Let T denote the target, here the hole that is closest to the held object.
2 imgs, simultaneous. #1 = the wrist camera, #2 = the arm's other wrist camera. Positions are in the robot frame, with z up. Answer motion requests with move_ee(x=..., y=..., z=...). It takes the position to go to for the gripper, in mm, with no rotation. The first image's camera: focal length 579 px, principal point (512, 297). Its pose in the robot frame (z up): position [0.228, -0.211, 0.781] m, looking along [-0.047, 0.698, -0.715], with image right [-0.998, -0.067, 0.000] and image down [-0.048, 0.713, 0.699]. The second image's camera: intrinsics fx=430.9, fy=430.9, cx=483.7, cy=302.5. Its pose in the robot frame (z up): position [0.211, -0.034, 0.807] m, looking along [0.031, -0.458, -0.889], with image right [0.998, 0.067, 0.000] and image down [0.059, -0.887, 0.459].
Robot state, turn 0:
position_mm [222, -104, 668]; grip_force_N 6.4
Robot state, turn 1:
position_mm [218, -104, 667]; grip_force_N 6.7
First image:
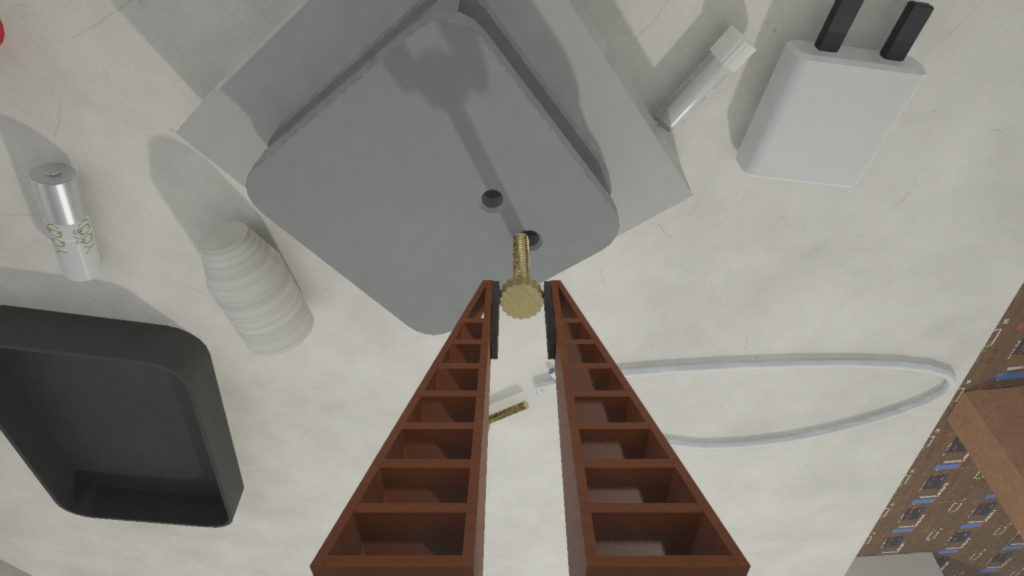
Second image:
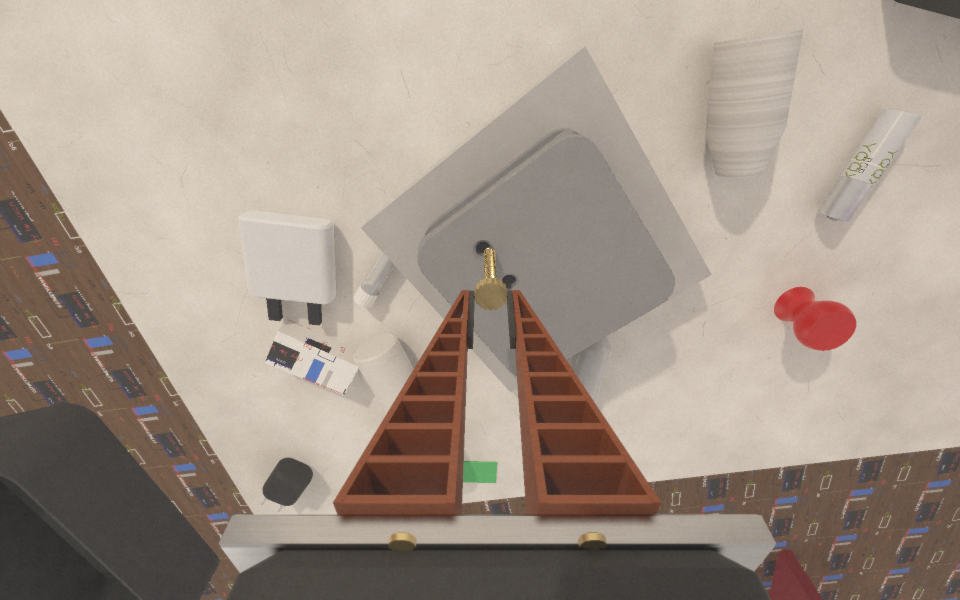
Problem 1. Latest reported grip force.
6.7 N
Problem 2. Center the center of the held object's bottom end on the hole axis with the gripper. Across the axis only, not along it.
move_ee(x=215, y=-103, z=667)
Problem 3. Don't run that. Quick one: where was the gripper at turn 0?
[222, -104, 668]
